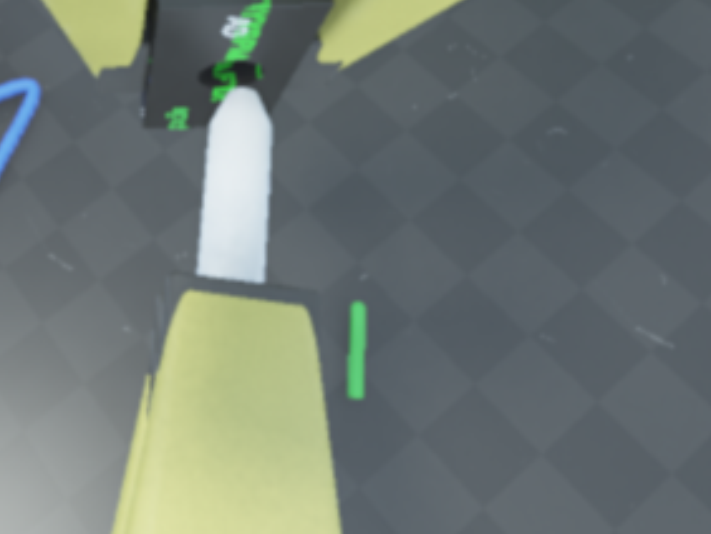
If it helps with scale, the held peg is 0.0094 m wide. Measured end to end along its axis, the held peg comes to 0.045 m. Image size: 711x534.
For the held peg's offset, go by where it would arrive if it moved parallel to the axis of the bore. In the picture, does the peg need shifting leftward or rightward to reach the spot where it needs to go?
It needs shifting leftward.

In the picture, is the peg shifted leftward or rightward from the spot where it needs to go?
It's shifted rightward.

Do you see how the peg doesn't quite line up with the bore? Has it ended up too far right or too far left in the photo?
It's ended up too far right.

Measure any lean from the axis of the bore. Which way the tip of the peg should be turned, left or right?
It should be turned to the left.

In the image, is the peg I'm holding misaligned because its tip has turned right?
Yes

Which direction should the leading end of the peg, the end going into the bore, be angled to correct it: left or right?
left

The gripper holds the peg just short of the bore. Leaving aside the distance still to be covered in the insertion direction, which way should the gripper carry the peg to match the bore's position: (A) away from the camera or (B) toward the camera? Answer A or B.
B

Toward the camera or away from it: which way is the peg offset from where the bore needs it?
Away
